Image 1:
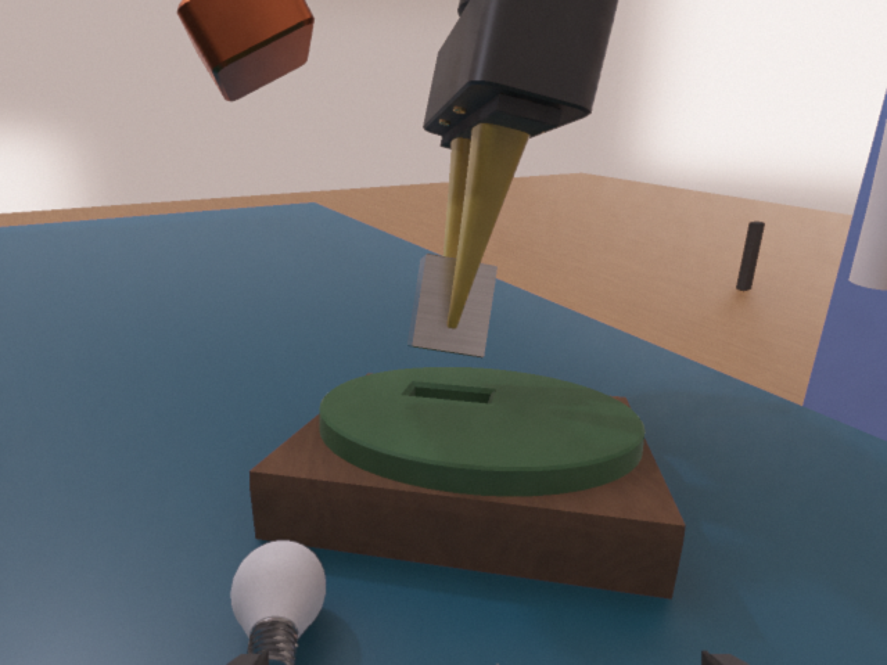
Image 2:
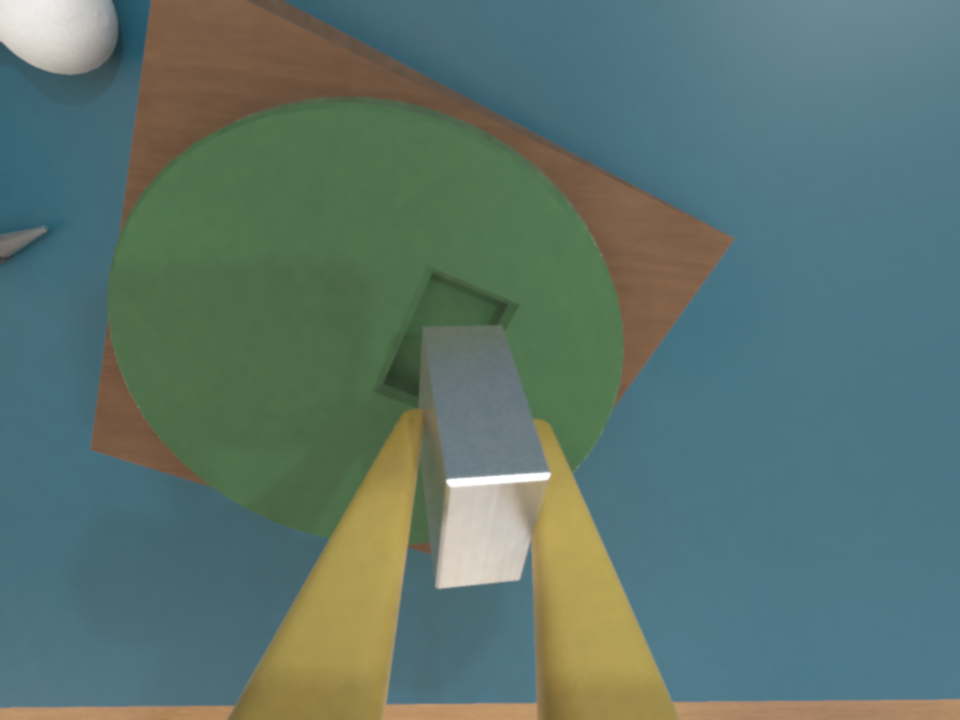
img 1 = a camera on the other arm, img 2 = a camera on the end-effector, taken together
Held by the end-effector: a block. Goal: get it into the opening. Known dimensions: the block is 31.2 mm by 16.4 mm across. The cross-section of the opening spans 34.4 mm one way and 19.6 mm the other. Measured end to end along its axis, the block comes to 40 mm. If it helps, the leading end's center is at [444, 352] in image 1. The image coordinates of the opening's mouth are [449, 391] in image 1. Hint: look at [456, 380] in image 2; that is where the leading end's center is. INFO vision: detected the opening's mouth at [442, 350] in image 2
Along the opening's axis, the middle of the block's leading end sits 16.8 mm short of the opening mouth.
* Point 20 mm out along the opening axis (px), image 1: [452, 346]
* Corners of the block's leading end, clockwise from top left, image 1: [408, 346], [473, 356], [482, 357], [413, 347]
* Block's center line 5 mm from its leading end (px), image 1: [446, 340]
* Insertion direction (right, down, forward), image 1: [-0.05, 0.98, 0.18]
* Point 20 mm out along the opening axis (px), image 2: [436, 397]
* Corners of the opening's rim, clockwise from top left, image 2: [431, 276], [508, 308], [451, 414], [381, 388]
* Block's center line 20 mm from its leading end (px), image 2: [470, 449]
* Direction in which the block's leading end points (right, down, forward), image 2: [-0.17, -0.64, 0.75]
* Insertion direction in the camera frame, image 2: [0.01, -0.53, 0.85]
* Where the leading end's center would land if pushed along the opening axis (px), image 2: [459, 342]
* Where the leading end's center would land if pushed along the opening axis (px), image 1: [442, 389]

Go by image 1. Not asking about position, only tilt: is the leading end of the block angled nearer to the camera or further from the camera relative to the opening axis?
Nearer

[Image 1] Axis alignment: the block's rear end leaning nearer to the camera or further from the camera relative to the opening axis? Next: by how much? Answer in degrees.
12 deg further

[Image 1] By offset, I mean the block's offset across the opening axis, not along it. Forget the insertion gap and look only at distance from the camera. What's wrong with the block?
Too far from the camera.

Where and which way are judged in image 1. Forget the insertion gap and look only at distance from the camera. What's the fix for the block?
Move it toward the camera.

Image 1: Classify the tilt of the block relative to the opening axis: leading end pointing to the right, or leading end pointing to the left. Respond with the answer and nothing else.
Left

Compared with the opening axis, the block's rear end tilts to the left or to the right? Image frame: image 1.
Right

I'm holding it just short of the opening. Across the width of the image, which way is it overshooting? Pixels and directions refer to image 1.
To the left.

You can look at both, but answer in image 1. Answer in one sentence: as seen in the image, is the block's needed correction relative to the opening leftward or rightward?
Its needed correction is rightward.

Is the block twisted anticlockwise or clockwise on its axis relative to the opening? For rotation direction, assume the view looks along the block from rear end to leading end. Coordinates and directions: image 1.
Anticlockwise

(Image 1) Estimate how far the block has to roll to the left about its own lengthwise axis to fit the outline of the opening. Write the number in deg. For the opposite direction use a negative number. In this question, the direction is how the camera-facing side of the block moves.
19
